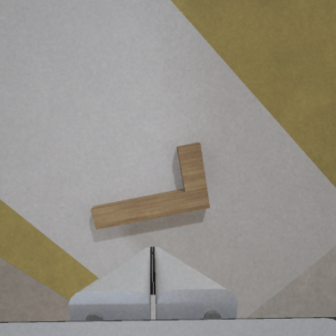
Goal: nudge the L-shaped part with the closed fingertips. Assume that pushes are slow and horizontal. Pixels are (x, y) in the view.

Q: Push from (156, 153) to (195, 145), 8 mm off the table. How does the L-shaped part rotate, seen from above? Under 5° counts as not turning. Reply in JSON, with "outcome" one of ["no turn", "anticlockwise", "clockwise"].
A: {"outcome": "clockwise"}
